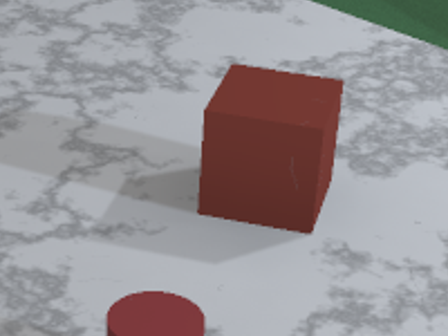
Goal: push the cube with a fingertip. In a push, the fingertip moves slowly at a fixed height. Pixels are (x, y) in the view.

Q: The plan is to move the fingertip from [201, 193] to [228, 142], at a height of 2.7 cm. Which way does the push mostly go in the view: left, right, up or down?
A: up

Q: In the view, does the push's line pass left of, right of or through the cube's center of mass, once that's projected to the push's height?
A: Left of it

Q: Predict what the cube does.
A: It slides, and turns clockwise by about 15° (seen from above).
